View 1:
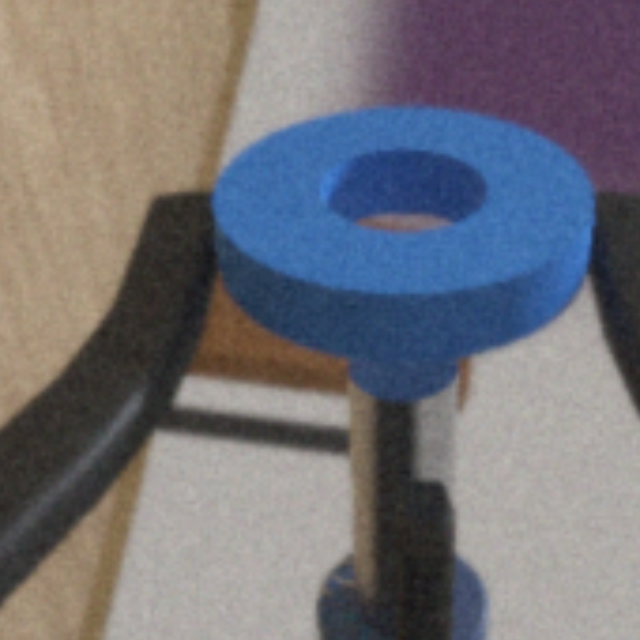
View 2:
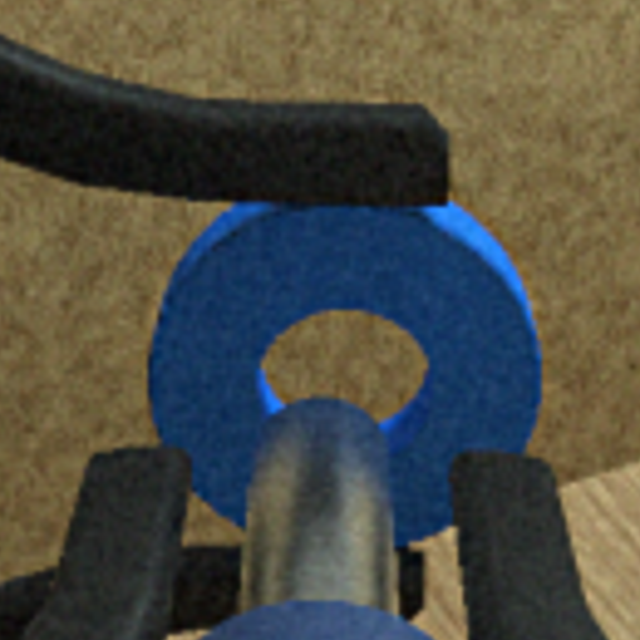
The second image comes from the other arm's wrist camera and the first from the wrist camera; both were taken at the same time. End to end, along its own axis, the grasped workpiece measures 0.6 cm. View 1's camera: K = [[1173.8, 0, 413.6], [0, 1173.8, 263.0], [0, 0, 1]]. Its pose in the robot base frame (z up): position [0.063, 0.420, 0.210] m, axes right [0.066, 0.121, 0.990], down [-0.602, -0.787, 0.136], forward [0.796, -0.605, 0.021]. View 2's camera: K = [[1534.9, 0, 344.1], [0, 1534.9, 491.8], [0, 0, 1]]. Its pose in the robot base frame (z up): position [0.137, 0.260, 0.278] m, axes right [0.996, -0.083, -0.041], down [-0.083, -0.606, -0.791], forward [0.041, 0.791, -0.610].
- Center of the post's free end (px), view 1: (403, 366)
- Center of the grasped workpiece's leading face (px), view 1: (403, 254)
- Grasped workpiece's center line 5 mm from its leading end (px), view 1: (403, 203)
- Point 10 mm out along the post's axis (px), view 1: (403, 272)
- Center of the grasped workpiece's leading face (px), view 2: (344, 391)
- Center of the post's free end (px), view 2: (320, 457)
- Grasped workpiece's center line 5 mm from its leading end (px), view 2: (344, 363)
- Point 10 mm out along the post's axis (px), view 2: (321, 394)
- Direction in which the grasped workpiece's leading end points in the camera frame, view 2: [0.00, 0.51, -0.86]
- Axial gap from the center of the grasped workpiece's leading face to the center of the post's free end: 11 mm
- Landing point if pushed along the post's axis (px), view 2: (345, 457)
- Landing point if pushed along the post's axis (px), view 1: (403, 353)
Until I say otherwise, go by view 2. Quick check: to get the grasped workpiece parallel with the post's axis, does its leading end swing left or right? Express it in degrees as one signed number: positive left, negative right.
0
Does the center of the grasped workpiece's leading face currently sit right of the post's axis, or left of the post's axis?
Right
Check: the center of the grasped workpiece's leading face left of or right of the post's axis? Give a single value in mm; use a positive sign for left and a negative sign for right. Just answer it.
-2
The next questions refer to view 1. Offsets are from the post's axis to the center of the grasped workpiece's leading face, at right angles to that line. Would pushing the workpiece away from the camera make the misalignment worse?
Yes
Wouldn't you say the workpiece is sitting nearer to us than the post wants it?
No
